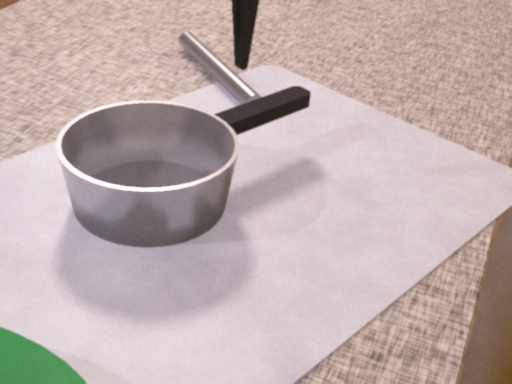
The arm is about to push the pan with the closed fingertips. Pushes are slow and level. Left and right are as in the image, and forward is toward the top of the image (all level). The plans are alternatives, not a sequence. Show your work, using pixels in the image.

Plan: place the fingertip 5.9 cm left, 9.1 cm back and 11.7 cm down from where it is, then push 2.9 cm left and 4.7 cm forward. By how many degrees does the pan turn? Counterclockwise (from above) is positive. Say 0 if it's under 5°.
Center of mass: [156, 176]
Path: [149, 258] to [120, 219]
Looking along the push, its line passes 4.2 cm left of the center of mass.
Pushing on the left turns it clockwise.
Answer: -20

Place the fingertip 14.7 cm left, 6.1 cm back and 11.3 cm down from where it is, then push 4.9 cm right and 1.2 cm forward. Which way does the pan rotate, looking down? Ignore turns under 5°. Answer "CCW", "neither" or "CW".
Center of mass: [156, 176]
Path: [41, 224] to [108, 218]
Looking along the push, its line passes 3.9 cm right of the center of mass.
Pushing on the right turns it counterclockwise.
Answer: CCW

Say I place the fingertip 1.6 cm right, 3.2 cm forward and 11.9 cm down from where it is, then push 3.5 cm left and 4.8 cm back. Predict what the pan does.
Center of mass: [156, 176]
Path: [252, 178] to [209, 207]
Looking along the push, its line passes 4.6 cm left of the center of mass.
Pushing on the left turns it clockwise.
Answer: It slides, and turns clockwise by about 20° (seen from above).

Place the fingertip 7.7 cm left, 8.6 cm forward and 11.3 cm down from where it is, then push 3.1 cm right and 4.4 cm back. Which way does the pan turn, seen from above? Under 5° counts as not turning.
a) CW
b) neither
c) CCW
Center of mass: [156, 176]
Path: [154, 136] to [183, 162]
Looking along the push, its line passes 4.1 cm left of the center of mass.
Pushing on the left turns it clockwise.
Answer: a

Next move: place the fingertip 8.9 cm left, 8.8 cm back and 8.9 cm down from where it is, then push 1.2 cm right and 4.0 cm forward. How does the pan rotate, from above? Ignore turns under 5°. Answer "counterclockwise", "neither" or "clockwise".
Center of mass: [156, 176]
Path: [108, 223] to [132, 193]
Looking along the push, its line passes 0.1 cm right of the center of mass.
That leaves almost no lever to turn it.
Answer: neither

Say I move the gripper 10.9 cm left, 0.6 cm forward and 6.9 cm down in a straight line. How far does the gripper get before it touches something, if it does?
Path of the gripper's tip: [240, 67] to [102, 134]
Height above the table: 12.4 cm to 5.5 cm
Nothing is in the way.
Answer: All the way
